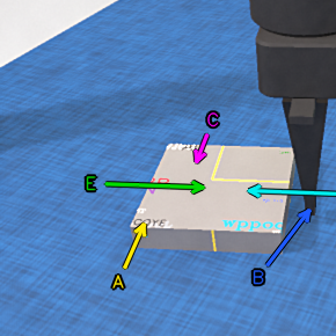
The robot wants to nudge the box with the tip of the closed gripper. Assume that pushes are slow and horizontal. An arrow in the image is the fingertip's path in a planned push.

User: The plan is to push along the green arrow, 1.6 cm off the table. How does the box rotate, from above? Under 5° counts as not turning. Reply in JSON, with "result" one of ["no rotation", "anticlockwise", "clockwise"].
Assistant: {"result": "no rotation"}
